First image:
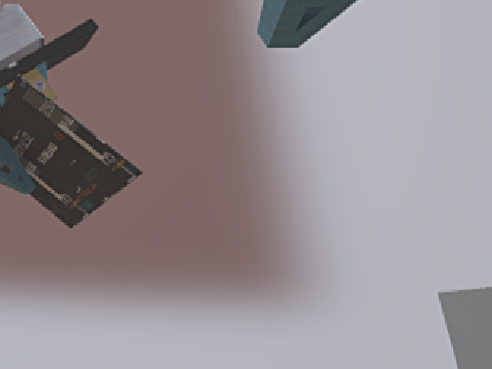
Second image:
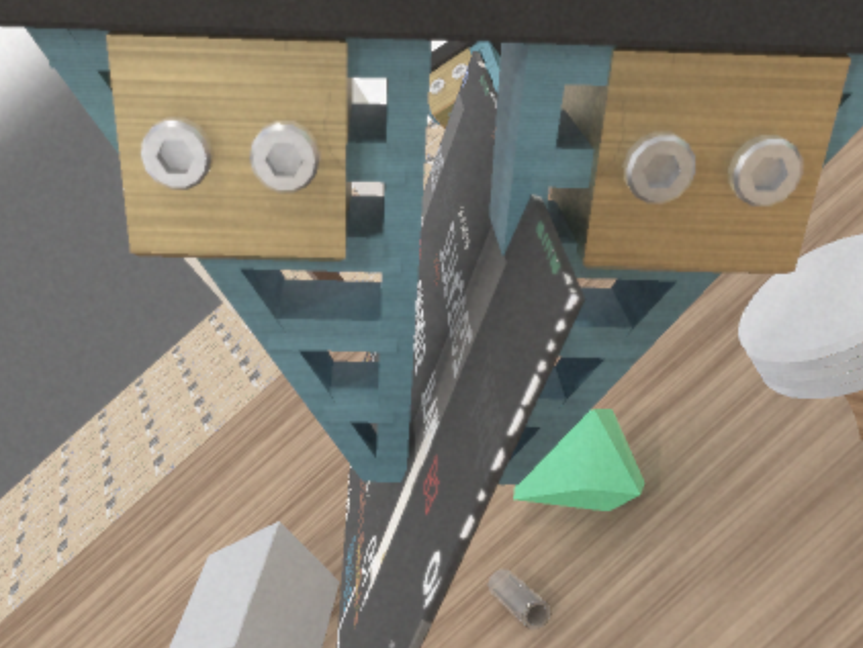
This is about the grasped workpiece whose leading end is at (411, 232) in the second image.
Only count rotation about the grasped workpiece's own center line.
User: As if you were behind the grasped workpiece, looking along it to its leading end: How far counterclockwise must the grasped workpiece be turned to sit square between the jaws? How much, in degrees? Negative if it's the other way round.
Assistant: 17
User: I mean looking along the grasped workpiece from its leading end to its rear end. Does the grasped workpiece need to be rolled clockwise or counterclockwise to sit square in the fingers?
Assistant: Clockwise
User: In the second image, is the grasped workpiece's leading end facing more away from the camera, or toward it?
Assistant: Away
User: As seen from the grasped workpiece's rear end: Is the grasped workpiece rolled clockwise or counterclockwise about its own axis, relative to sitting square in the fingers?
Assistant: Clockwise
